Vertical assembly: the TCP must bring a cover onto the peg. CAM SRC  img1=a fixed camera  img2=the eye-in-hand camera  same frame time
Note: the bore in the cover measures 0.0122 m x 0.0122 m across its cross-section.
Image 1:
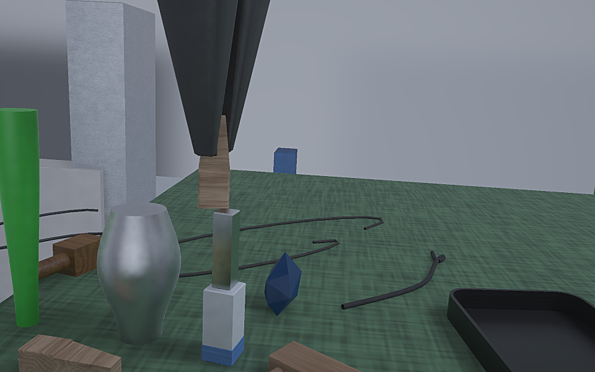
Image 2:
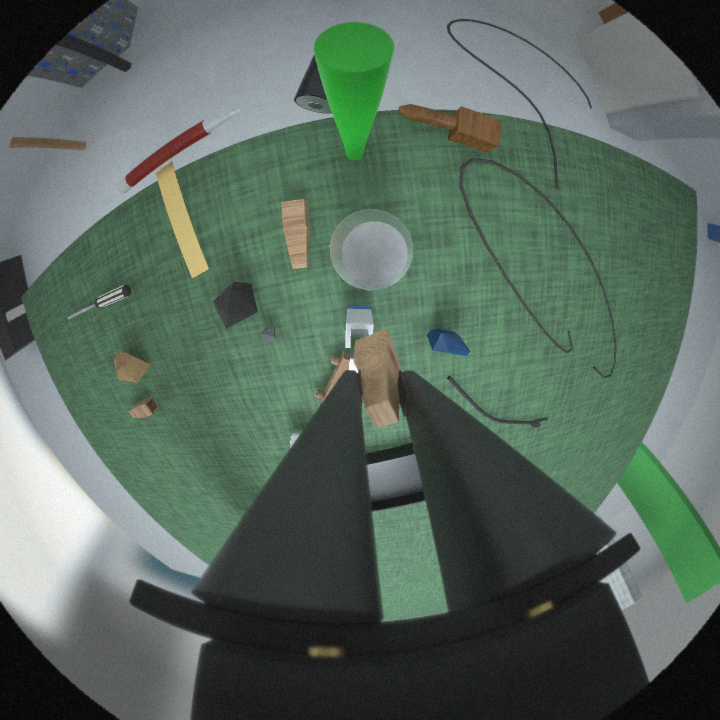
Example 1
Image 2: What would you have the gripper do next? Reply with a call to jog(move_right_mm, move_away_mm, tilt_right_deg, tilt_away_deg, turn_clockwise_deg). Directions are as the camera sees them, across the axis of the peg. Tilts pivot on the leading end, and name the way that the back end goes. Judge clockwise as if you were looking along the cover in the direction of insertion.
jog(-9.3, 10.7, 2, -1, 26)
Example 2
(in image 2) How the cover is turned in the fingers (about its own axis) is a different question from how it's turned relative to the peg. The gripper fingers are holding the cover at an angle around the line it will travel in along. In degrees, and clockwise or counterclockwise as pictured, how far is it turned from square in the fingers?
26 degrees, counterclockwise
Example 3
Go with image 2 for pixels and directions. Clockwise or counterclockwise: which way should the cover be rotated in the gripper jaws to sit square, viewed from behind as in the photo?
Clockwise
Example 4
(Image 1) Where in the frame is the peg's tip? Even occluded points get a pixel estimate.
(226, 210)
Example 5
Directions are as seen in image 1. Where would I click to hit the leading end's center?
(213, 204)
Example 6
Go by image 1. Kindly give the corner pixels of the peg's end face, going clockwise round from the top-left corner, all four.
(214, 211), (222, 207), (238, 209), (231, 214)
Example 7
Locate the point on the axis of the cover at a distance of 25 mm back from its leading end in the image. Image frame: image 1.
(214, 161)
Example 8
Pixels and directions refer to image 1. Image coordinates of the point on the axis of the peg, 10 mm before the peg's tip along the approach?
(227, 193)
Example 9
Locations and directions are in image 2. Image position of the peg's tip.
(360, 368)
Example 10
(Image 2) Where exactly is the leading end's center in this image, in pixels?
(376, 349)
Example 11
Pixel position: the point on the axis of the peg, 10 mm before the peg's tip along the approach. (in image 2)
(360, 378)
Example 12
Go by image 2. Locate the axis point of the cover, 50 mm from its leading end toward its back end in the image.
(382, 413)
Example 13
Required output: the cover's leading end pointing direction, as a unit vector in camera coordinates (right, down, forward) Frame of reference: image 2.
[0.01, -0.47, 0.88]
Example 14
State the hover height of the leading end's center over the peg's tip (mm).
0.6 mm
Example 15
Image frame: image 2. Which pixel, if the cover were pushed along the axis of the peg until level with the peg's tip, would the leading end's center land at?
(376, 348)
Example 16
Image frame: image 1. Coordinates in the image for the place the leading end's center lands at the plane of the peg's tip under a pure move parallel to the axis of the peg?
(213, 205)
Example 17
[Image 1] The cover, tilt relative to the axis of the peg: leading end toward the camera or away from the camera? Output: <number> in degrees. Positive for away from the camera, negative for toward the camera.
2
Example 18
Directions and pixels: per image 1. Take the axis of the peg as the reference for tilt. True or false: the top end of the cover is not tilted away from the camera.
True
